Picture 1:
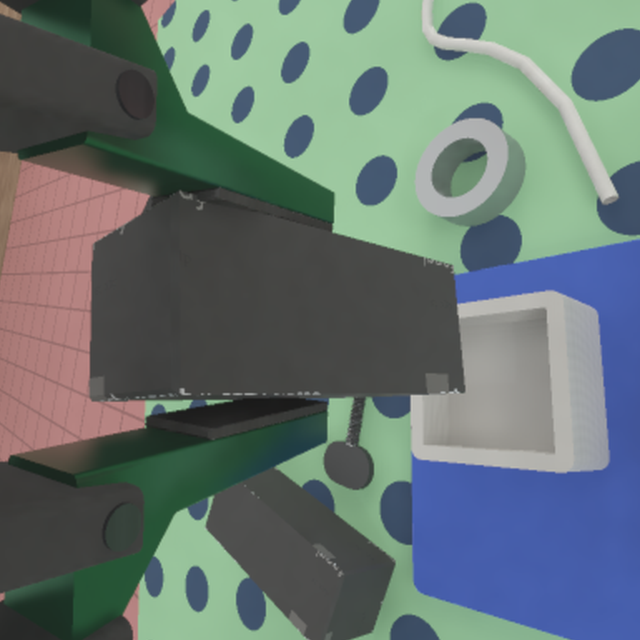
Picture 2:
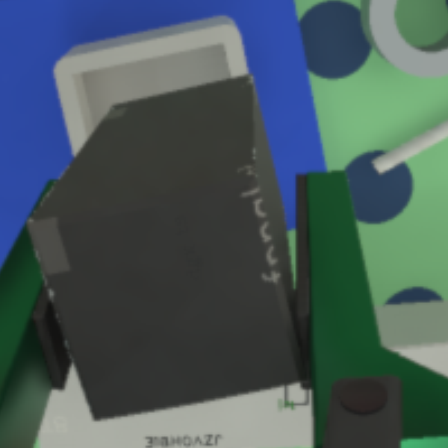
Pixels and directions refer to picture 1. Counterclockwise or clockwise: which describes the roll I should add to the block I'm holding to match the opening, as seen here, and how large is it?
Clockwise, 1.8°.
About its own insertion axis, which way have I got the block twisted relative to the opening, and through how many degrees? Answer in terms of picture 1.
Counterclockwise, through 1.8 degrees.
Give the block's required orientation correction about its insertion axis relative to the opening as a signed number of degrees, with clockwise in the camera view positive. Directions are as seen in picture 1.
1.8°
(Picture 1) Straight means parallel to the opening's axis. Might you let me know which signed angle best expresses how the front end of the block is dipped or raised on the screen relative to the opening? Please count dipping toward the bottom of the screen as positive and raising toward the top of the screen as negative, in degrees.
-3.8°
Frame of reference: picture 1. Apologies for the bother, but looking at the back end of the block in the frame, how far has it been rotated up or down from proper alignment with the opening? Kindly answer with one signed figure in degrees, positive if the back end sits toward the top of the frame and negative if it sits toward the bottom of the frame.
-3.8°
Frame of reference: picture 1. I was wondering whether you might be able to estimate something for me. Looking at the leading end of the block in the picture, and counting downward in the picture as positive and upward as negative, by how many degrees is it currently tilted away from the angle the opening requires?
-3.8°
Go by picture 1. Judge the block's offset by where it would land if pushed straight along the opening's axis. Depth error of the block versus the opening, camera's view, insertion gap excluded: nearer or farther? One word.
farther
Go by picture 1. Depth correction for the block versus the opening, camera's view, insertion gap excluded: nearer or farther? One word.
nearer
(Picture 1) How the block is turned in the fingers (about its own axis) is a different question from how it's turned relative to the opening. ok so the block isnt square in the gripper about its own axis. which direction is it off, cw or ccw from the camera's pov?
ccw
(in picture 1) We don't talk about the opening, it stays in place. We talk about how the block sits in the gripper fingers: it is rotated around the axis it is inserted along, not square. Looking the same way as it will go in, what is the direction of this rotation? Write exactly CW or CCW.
CCW
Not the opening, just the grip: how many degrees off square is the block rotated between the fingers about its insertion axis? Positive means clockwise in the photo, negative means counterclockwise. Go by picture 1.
-9.9°
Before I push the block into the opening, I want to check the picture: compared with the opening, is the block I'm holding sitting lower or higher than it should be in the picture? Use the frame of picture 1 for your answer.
higher
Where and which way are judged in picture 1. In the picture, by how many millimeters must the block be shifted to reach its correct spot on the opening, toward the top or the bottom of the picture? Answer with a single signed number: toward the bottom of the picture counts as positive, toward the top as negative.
+7.1 mm
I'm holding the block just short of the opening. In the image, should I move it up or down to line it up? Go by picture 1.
down
